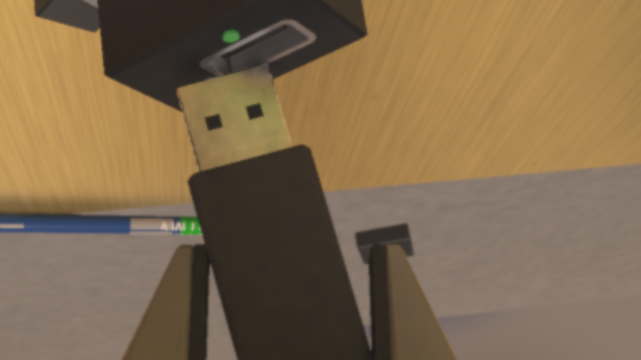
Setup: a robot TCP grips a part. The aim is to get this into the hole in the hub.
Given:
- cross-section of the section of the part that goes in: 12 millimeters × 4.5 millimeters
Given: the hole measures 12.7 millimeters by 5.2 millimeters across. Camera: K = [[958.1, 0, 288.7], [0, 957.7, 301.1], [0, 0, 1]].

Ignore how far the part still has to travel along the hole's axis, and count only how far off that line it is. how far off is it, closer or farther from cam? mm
farther, 4.1 mm
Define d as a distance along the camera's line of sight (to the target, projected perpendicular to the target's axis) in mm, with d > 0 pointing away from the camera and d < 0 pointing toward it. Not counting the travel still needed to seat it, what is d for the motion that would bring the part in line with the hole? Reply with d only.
-4.1
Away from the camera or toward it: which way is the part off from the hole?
away
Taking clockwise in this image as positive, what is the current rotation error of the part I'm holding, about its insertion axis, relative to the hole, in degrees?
+34.8°
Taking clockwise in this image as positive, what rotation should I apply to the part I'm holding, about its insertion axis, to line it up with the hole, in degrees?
-34.8°
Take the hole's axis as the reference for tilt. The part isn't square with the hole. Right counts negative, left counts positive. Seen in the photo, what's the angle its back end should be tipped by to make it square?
8.4°
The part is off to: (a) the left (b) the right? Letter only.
a
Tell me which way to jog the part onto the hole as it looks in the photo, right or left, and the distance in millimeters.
Right, 4.8 millimeters
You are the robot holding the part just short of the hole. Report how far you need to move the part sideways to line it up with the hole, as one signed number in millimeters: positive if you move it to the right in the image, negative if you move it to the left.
+4.8 mm
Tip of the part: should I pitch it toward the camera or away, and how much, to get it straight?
Away, 7.8°
